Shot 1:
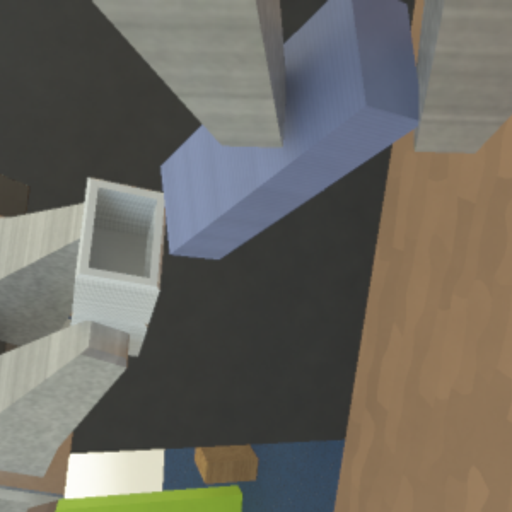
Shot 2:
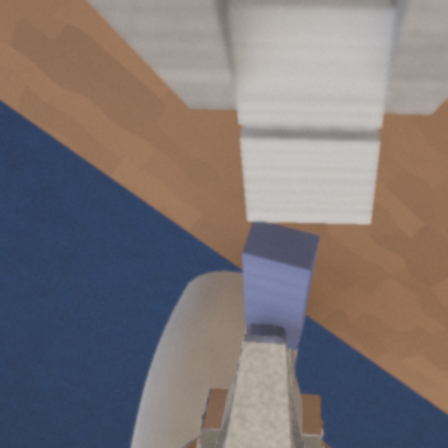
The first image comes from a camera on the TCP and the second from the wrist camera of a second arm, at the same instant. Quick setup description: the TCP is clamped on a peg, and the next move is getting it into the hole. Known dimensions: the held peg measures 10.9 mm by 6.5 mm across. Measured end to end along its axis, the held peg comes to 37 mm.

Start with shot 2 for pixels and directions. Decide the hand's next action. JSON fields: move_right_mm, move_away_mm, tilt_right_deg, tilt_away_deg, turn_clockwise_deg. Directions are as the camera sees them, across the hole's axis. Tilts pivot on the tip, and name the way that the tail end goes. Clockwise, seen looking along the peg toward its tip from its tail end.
{"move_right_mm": 4.1, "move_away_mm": -6.9, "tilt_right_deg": 4, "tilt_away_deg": -17, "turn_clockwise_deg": 12}
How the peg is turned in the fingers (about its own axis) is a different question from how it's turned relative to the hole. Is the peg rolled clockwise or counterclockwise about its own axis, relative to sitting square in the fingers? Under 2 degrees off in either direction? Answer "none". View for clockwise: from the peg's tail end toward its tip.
counterclockwise
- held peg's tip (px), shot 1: (190, 213)
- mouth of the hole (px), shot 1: (123, 232)
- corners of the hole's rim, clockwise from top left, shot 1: (98, 187), (157, 199), (149, 278), (88, 267)
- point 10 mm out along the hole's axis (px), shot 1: (131, 193)
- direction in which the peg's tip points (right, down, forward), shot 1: [-0.62, 0.17, 0.77]
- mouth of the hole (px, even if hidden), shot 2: (309, 196)
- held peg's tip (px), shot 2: (281, 244)
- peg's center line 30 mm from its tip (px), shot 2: (276, 317)
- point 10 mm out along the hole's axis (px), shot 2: (309, 251)
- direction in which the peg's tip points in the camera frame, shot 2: [0.10, -0.36, -0.93]
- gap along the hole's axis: 15.3 mm
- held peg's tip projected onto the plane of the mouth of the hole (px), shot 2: (278, 163)
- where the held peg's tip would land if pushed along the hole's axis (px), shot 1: (171, 269)
